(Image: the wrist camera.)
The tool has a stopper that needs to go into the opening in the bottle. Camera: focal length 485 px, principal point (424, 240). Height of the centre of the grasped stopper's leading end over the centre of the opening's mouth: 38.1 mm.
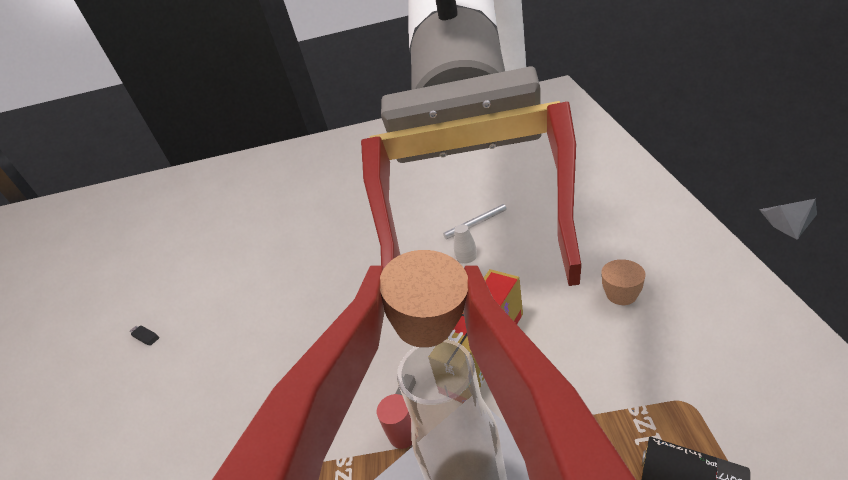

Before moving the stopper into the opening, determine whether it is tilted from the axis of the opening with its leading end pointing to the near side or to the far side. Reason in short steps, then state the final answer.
Leading end at (423, 322)
20 mm back along its center line: (423, 289)
If it were straight, that would be at (413, 286)
The difference has a component of 5.0 px to the near side
At about 1.83 px/mm, that's 5.0 / 1.83 = 2.7 mm
Its back end leans asin(2.7 / 20) = 8° that way, so its leading end points to the far side
Answer: Far side
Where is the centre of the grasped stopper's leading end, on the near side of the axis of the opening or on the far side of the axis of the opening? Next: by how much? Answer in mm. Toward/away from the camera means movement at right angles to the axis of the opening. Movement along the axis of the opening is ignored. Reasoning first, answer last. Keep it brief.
Leading end at (423, 322), opening at (435, 369)
Gap along the axis ≈ 38.1 mm
Pushed straight in, it lands at (440, 379)
Its miss has a component of 11.6 px to the near side
Scale that way ≈ 1.83 px/mm
Offset = 11.6 / 1.83 = 6.3 mm
Answer: Near side, 6.3 mm
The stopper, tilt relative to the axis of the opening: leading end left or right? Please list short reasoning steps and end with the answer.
Leading end at (423, 322)
20 mm back along its center line: (423, 289)
If it were straight, that would be at (413, 286)
The difference has a component of 9.0 px right
At about 2.7 px/mm, that's 9.0 / 2.7 = 3.3 mm
Its back end leans asin(3.3 / 20) = 9° that way, so its leading end points left
Answer: Left
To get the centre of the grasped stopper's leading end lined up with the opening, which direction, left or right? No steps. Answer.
Left
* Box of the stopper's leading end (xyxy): [394, 299, 453, 347]
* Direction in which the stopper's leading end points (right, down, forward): [0.00, 0.72, 0.69]
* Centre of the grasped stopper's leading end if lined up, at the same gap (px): (418, 312)
